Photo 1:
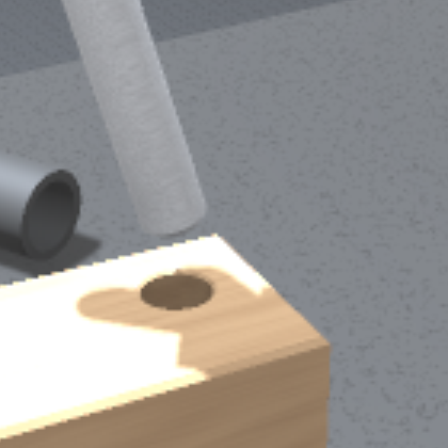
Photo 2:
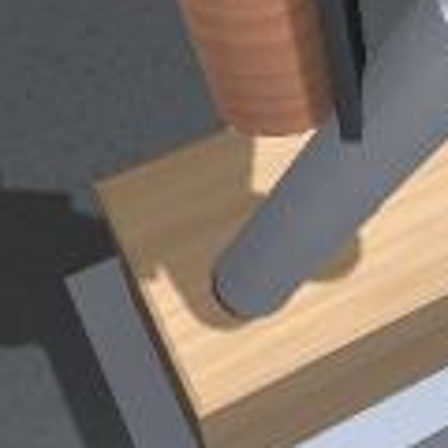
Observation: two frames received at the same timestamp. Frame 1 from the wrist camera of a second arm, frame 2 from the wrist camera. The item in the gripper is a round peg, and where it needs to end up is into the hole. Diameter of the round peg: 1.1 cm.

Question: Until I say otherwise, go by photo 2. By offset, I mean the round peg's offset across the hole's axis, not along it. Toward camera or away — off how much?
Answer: 4 mm toward the camera.

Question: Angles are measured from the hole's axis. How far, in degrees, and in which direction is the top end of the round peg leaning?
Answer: 16° to the right

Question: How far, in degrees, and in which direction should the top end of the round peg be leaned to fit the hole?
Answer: 16° to the left
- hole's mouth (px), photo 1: (176, 289)
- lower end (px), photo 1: (177, 225)
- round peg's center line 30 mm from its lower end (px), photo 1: (121, 60)
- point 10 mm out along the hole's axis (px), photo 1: (176, 235)
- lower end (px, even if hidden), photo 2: (250, 281)
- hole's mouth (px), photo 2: (253, 277)
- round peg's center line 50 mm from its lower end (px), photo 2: (376, 138)
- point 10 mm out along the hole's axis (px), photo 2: (252, 255)
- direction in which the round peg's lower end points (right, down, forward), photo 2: [-0.41, 0.46, 0.79]
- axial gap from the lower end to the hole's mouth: 10 mm
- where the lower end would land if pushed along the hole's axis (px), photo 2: (252, 302)
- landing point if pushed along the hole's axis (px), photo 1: (177, 277)
